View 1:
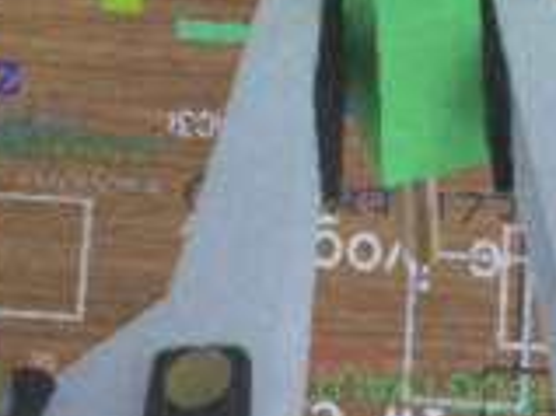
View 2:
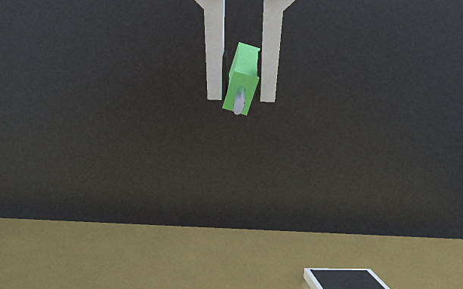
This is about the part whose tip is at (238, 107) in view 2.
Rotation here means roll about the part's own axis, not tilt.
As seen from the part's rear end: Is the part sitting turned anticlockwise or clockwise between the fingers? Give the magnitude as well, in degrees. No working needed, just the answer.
15.7° anticlockwise
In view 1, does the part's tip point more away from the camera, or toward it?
Away
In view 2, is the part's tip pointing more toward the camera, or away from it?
Toward
